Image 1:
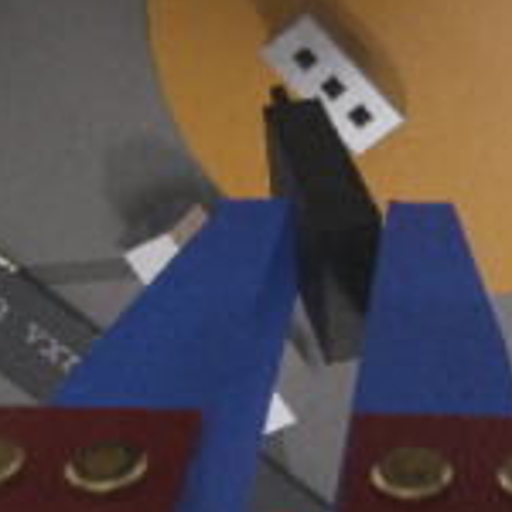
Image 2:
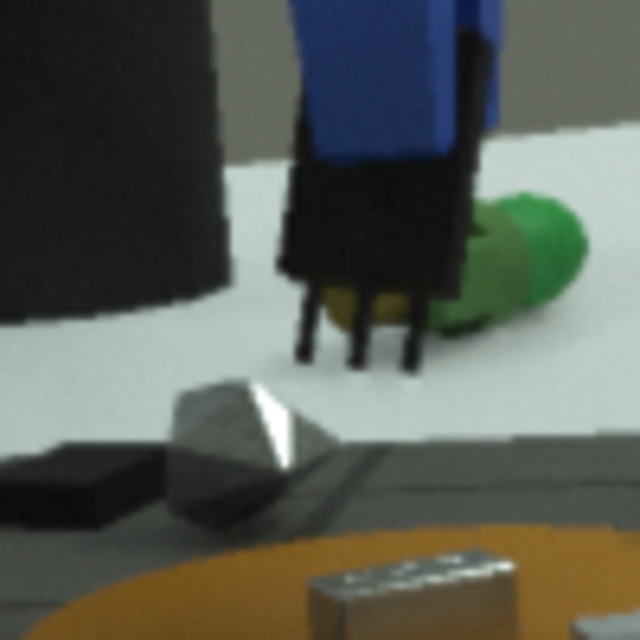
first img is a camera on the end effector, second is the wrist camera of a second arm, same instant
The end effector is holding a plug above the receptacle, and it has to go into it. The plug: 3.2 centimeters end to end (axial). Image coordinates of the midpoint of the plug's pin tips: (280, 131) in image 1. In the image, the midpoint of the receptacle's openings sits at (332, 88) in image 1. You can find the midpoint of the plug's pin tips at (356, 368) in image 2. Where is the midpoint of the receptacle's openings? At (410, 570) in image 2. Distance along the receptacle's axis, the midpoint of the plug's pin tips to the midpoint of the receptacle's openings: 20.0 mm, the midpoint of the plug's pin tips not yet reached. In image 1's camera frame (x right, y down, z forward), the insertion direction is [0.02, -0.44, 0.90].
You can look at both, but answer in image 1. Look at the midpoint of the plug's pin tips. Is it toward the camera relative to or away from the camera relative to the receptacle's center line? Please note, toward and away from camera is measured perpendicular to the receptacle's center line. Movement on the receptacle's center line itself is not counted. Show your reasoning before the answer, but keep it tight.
Image 1: tip at (280, 131), receptacle at (332, 88)
Image 2: tip at (356, 368), receptacle at (410, 570)
Let g be the gap along the axis, d the offset away from image 1's camera, and s the offset to the right in image 1
s ≈ -4.3 mm
In image 1 it looks 6.3 mm out along the axis: 0.38 g + 0.92 d + 0.03 s = 6.3
In image 2 it looks 18.8 mm out along the axis: 0.97 g - 0.13 d + 0.19 s = 18.8
Solving: g = 20.1 mm, d = -1.3 mm
So: Toward
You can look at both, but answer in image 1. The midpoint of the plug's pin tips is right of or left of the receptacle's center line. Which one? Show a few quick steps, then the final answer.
Tip at (280, 131), receptacle at (332, 88)
Gap along the axis ≈ 20.0 mm
Pushed straight in, it lands at (302, 67)
Its miss has a component of 34.7 px left
Scale that way ≈ 8.03 px/mm
Offset = 34.7 / 8.03 = 4.3 mm
So: Left
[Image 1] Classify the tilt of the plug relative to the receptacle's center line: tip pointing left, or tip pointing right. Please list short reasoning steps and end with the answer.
Tip at (280, 131)
30 mm back along its center line: (350, 284)
If it were straight, that would be at (233, 260)
The difference has a component of 118.6 px right
At about 10.82 px/mm, that's 118.6 / 10.82 = 11.0 mm
Its back end leans asin(11.0 / 30) = 22° that way, so its tip points left
So: Left
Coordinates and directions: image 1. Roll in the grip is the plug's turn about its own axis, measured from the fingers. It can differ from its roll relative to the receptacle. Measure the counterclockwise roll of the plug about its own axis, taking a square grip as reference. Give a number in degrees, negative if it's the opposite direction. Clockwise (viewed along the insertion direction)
1
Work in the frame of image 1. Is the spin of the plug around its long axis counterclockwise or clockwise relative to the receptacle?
Clockwise
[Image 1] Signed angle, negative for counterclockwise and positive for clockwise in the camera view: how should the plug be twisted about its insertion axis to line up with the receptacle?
-39°
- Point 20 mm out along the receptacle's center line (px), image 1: (313, 153)
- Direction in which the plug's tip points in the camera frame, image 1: [-0.32, -0.52, 0.79]
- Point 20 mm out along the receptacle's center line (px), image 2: (395, 360)
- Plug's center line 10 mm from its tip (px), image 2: (371, 261)
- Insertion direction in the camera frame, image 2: [0.07, 0.95, 0.30]
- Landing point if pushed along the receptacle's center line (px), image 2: (372, 579)
